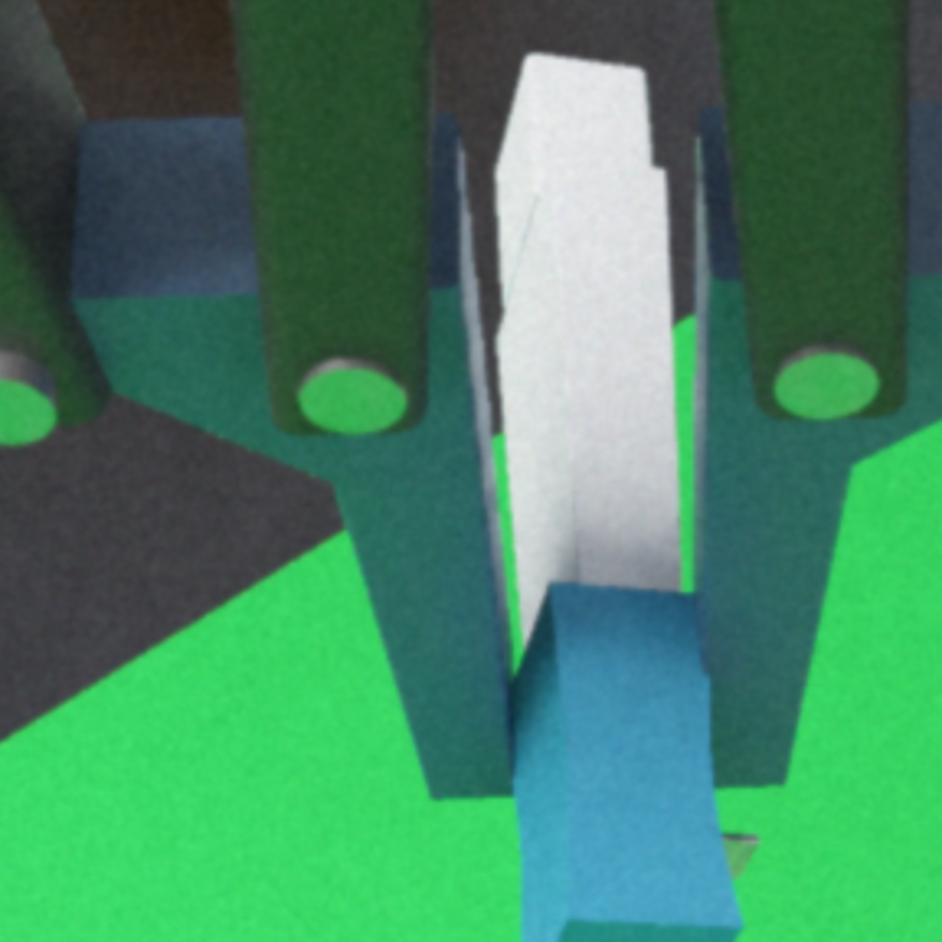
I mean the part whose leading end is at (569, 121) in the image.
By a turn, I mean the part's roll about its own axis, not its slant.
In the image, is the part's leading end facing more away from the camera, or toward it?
Away

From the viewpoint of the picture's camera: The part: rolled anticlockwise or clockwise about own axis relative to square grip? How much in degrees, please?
Clockwise, 14°
